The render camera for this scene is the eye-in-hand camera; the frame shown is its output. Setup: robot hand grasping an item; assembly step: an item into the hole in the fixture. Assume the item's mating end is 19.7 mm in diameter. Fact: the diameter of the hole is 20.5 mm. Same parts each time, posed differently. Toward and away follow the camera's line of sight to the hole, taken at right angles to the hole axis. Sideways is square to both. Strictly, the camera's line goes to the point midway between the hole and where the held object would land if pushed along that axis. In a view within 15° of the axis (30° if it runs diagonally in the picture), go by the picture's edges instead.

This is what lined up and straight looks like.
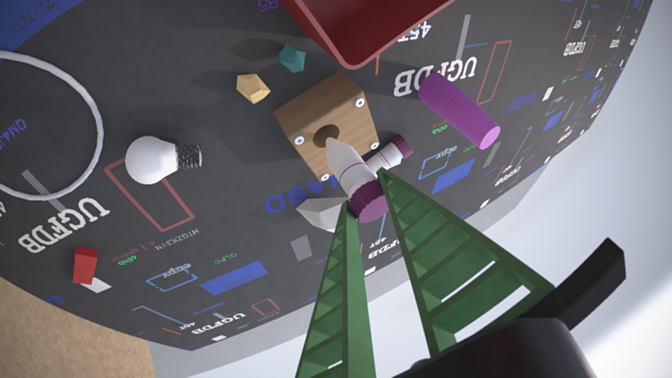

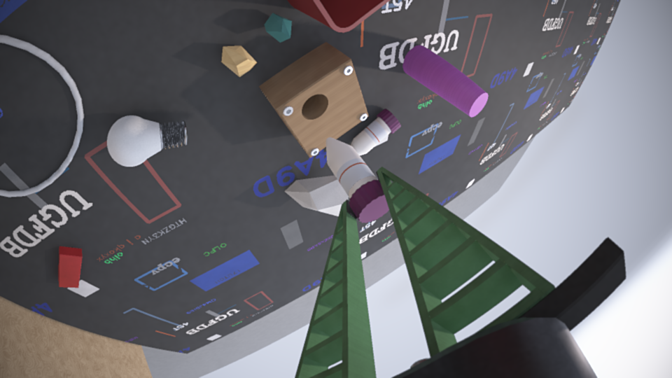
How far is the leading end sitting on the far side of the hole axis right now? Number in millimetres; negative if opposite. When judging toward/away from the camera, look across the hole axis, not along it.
16.0
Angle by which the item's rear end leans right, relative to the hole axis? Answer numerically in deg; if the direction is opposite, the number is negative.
-4
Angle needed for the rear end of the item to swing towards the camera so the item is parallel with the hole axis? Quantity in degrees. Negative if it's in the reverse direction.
-4
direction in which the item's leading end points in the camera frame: [-0.45, -0.71, 0.54]

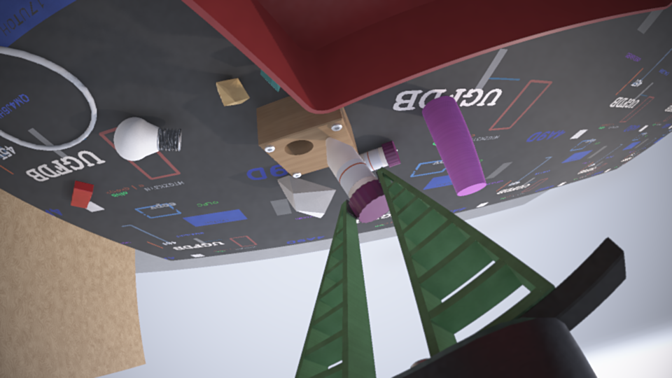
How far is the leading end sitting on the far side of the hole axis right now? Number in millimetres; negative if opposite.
-4.9
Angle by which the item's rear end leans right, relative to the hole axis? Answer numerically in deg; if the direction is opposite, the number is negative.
17
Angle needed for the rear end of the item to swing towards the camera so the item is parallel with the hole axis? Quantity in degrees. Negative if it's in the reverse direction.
-14
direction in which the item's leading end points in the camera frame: [-0.45, -0.71, 0.54]

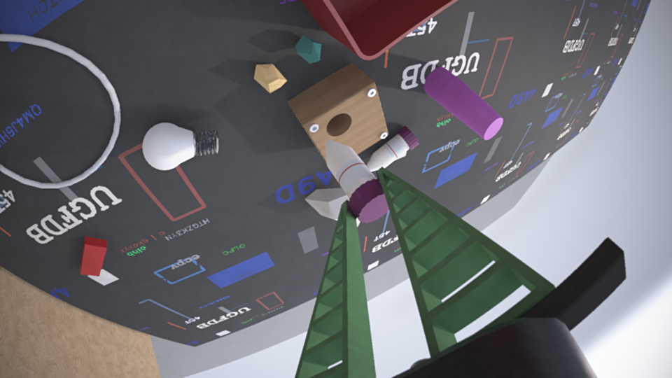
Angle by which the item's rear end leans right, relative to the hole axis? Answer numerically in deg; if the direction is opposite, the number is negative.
1
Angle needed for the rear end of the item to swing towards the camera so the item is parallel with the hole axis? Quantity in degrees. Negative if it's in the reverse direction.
-2
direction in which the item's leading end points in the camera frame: [-0.46, -0.68, 0.57]

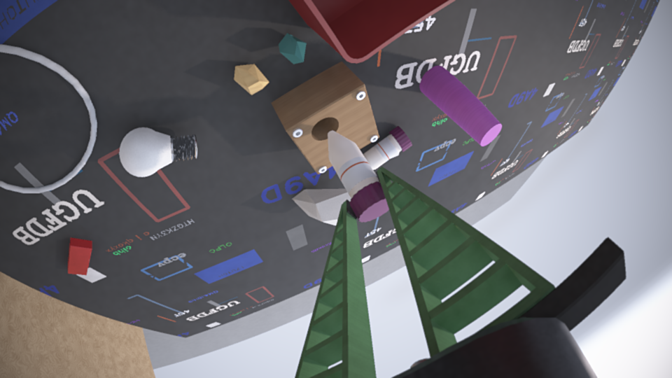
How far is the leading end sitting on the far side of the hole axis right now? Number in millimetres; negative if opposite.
0.9
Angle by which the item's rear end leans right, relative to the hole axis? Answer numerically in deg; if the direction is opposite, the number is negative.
-2
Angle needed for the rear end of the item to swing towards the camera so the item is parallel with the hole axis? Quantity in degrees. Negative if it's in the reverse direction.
3
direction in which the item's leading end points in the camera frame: [-0.43, -0.78, 0.45]

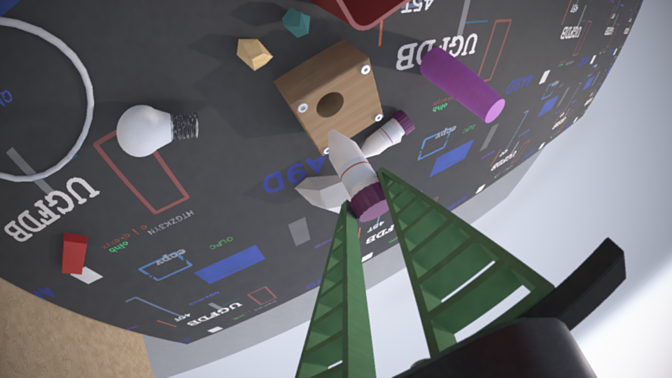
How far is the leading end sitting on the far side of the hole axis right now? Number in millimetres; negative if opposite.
9.4
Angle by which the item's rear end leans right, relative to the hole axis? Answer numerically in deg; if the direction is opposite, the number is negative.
-5
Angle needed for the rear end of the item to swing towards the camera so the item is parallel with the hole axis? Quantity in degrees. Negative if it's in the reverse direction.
4
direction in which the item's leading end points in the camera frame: [-0.43, -0.79, 0.43]

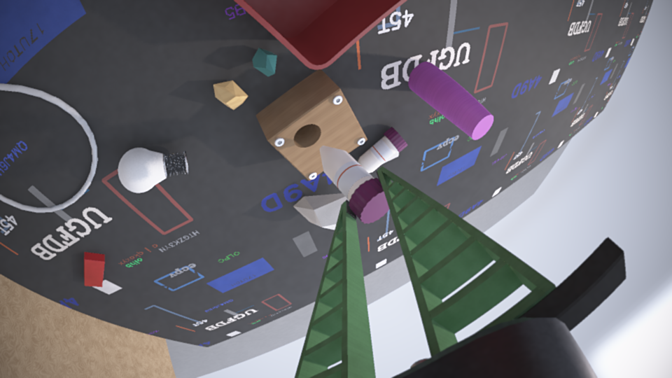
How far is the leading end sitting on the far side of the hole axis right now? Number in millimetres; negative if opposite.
8.1
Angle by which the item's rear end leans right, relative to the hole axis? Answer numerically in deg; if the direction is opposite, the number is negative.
7
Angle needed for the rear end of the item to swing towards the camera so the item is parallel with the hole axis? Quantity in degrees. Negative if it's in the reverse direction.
-3
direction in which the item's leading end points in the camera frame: [-0.53, -0.61, 0.60]

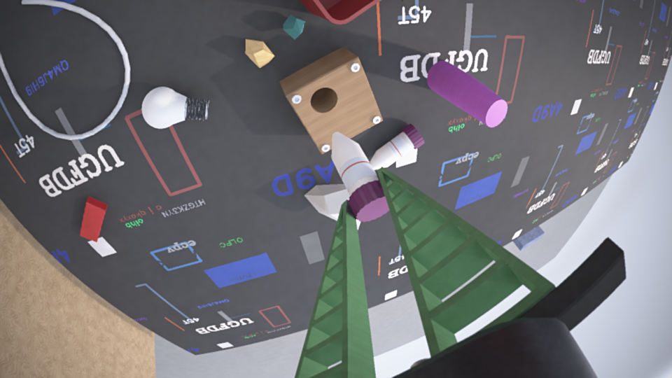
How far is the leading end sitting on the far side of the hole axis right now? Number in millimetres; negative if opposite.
12.3
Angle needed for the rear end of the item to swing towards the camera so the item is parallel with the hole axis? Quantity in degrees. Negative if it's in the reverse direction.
13
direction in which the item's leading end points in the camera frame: [-0.37, -0.77, 0.52]
